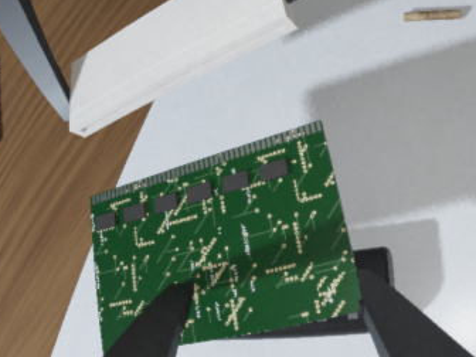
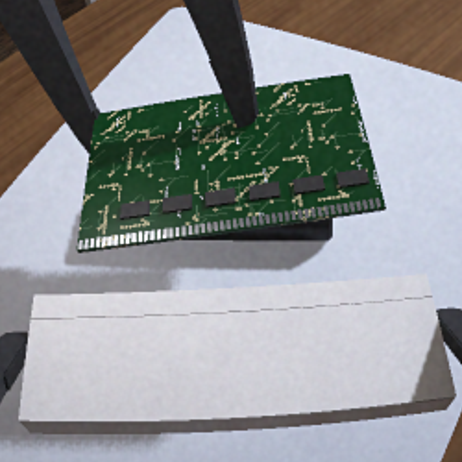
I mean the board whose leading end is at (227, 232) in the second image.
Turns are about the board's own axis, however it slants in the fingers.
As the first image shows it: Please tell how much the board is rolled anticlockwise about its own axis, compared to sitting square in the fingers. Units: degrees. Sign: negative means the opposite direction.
20
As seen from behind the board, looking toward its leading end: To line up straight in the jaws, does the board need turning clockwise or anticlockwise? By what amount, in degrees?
20° clockwise
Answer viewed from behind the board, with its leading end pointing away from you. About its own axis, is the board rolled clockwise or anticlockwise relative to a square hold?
anticlockwise
